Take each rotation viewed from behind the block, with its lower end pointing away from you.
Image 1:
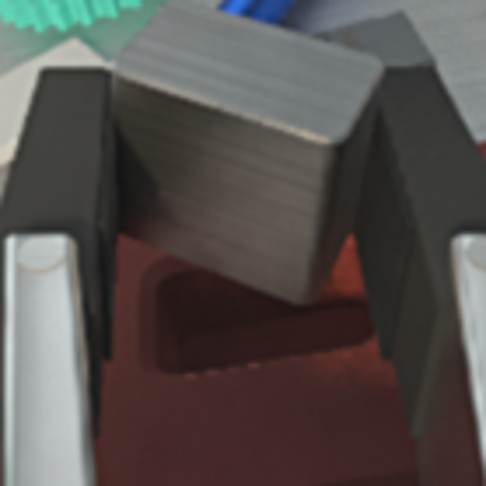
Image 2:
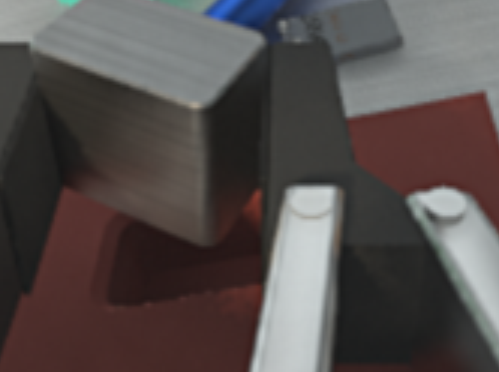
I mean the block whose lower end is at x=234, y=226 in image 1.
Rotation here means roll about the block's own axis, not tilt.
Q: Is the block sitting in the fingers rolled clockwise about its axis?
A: Yes
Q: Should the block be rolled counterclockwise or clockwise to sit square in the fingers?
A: Counterclockwise
